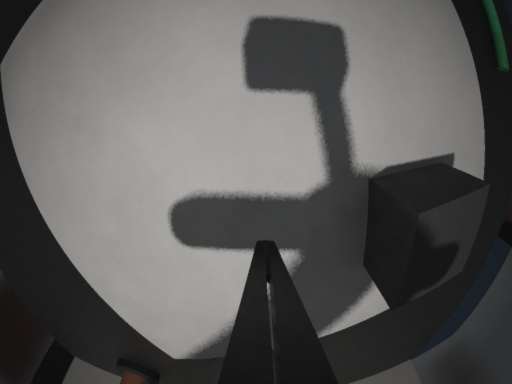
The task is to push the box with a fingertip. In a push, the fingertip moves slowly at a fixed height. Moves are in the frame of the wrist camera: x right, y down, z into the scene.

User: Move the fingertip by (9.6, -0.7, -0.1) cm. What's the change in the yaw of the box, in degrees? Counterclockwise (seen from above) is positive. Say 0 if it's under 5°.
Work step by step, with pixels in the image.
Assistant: The push goes from (265, 244) to (402, 225).
In the image, it goes mostly right.
The center of mass is at (425, 231). Projected to the push's height, it's at (414, 222).
The push's line passes through the center of mass.
Pushing right, through the center of mass, slides it with almost no turn.
Answer: 0

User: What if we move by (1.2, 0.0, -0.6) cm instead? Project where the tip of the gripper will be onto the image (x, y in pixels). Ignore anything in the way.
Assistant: (286, 246)
